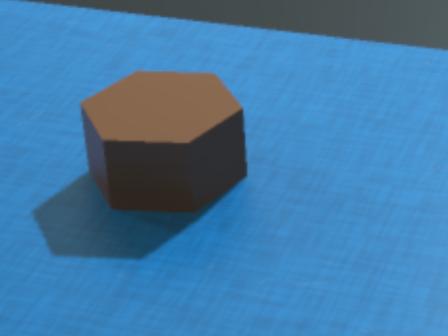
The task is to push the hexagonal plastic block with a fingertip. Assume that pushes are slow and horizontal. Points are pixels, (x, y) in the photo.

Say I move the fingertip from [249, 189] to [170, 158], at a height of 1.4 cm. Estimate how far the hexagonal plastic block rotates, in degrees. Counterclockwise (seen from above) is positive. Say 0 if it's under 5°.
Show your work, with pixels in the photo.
In the photo, it goes mostly left.
The center of mass is at [164, 139].
The push's line passes below the center of mass.
Pushing left, below the center of mass, turns it clockwise.
Answer: -22
